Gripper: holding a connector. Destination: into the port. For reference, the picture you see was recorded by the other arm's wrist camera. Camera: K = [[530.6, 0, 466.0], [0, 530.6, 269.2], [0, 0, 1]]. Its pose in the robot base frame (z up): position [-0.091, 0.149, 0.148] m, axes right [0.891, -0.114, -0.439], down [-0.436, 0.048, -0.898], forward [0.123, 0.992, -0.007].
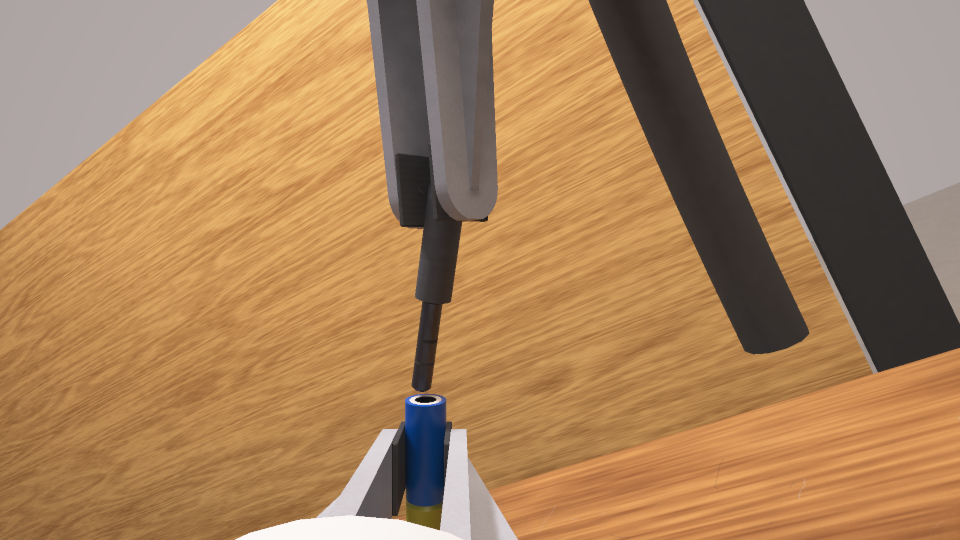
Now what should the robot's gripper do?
Tilt the connector's rear end 7° left and 8° away from the camera, pivoting on its tip. Shift the connector 1.5 mm right and 4.1 mm towards the camera. Then guide it straight in.

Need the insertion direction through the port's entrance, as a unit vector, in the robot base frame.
[-0.43, 0.11, -0.90]

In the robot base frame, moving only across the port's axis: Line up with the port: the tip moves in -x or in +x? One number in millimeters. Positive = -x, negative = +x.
-1.0

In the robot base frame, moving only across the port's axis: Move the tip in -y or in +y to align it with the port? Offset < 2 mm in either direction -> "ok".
-y
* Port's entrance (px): (425, 399)
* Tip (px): (420, 388)
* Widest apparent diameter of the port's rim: 22 px
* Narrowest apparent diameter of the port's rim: 7 px
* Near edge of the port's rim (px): (425, 403)
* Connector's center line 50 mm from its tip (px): (441, 234)
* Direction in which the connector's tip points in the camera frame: [-0.14, 0.97, 0.19]
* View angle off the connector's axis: 66°
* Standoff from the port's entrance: 2.3 mm
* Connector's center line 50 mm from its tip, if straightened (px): (420, 232)
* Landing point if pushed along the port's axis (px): (420, 396)
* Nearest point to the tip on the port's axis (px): (425, 392)
